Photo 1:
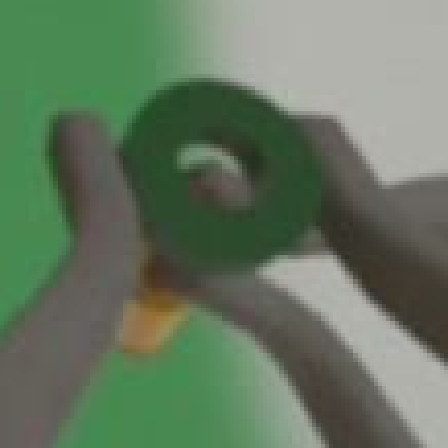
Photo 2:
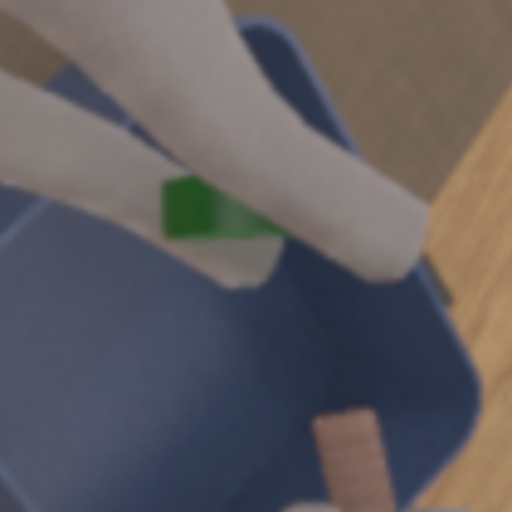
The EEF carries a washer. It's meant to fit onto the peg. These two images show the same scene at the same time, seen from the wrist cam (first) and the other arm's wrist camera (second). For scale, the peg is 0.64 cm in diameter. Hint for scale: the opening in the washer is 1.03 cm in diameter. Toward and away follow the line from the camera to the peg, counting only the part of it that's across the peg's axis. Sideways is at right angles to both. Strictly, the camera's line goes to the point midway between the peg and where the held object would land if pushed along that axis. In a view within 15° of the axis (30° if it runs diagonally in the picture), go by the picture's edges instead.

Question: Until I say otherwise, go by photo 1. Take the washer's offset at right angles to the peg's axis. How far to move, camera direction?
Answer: 4 mm away from the camera.
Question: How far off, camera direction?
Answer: 4 mm too close to the camera.
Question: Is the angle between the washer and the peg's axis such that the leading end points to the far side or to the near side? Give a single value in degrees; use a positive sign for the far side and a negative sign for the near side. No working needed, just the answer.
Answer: -9
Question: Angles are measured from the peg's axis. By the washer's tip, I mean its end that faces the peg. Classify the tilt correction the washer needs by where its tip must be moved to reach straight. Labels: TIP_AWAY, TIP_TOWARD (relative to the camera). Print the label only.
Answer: TIP_AWAY
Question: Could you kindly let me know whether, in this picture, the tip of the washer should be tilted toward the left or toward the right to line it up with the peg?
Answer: The tip should be tilted toward the right.
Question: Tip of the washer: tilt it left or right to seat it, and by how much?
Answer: Right by 7°
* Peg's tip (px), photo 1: (200, 201)
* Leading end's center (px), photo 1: (205, 185)
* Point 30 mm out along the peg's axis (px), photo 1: (234, 138)
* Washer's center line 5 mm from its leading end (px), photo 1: (218, 171)
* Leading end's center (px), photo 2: (264, 234)
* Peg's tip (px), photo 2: (342, 413)
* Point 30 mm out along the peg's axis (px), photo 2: (285, 153)
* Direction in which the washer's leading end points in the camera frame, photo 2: [0.06, 1.00, 0.05]
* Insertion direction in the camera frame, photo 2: [0.18, 0.98, -0.11]
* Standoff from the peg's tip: 22 mm
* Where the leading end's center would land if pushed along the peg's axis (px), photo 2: (304, 420)
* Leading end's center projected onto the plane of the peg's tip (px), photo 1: (184, 225)
